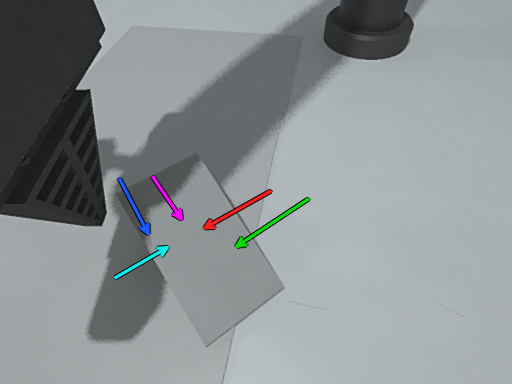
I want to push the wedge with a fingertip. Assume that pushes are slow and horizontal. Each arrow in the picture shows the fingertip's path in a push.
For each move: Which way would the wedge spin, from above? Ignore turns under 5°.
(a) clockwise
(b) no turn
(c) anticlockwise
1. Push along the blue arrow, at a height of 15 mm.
c
